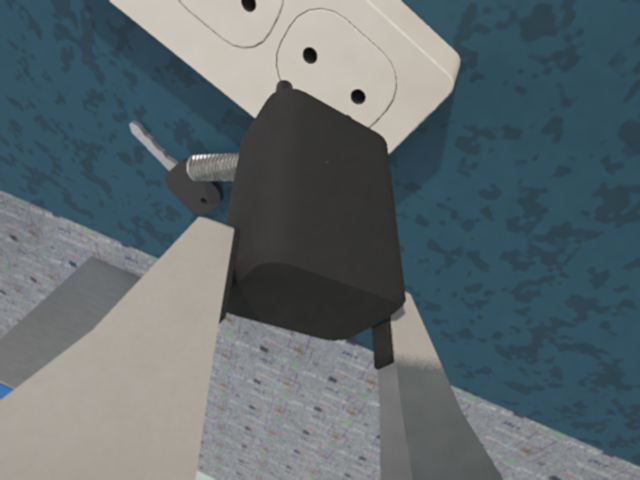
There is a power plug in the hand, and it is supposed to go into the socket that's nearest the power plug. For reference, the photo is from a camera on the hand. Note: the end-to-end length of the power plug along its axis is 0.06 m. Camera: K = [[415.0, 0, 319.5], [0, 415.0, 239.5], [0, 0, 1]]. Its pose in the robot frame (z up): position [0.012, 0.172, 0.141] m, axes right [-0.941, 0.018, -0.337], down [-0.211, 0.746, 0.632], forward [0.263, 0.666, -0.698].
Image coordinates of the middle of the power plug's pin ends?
[315, 103]

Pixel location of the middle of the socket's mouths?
[334, 76]

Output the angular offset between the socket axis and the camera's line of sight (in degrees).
26.9°

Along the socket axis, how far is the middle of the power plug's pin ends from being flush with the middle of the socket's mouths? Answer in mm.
22.0 mm

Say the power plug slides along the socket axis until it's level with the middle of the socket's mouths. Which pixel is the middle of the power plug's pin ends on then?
[340, 74]

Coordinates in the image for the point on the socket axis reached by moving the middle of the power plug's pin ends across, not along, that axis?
[308, 105]

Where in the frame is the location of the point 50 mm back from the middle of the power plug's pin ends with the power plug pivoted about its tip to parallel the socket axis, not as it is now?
[222, 213]

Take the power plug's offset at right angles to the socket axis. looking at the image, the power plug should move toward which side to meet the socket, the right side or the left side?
the left side

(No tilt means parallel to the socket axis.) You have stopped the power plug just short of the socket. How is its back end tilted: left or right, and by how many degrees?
Right, 18.4°

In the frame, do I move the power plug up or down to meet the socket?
down

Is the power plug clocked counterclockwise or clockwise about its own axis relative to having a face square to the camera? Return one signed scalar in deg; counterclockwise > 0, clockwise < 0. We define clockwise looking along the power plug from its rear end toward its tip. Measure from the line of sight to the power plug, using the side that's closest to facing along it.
-30.6

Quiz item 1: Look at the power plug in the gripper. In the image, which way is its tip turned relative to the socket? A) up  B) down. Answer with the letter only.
A

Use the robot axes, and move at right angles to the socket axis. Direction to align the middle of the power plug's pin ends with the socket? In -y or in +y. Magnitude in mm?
+y, 0.8 mm

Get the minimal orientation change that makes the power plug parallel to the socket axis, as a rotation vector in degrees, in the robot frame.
[12, 18, 0]

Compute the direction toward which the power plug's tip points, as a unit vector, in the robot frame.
[0.31, -0.21, -0.93]

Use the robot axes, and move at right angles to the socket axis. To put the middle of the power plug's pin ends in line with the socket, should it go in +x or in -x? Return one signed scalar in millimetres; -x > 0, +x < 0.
-2.0
